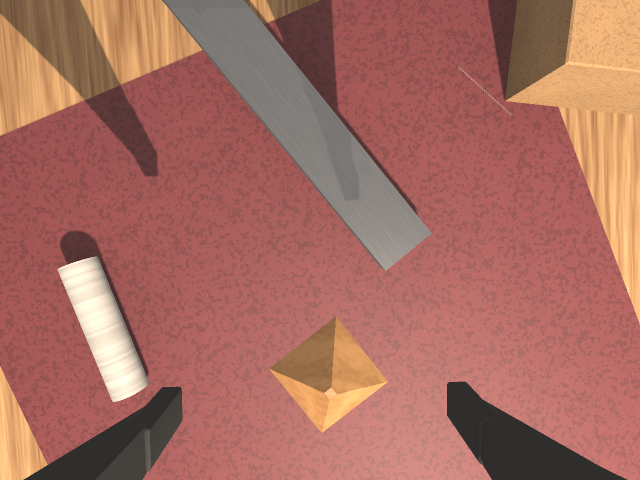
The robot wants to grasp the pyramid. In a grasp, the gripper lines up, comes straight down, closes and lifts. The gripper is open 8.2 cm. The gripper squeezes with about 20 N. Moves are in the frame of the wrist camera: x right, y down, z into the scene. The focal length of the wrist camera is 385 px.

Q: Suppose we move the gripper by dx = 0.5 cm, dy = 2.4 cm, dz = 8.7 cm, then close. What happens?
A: It slips out of the fingers as they lift.
